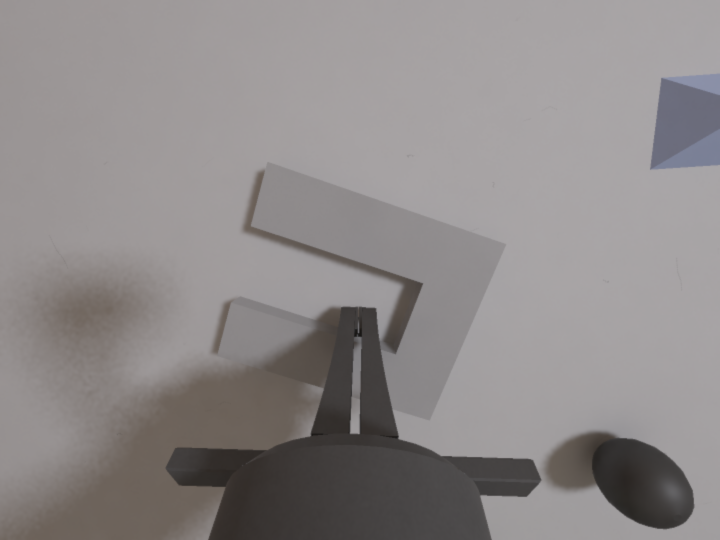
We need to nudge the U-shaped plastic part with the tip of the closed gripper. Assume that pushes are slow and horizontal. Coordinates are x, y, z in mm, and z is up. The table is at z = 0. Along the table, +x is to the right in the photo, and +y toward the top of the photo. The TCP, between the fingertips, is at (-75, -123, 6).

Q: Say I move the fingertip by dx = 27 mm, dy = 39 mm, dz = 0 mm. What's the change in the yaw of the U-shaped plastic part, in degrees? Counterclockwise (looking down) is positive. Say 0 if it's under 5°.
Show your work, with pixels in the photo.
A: The push goes from (358, 310) to (416, 229).
In the photo, it goes mostly up.
The center of mass is at (367, 302).
The push's line passes through the center of mass.
Pushing up, through the center of mass, slides it with almost no turn.
Answer: 0

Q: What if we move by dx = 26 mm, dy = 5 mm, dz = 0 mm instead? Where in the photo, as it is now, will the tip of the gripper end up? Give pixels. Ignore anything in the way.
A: (411, 300)
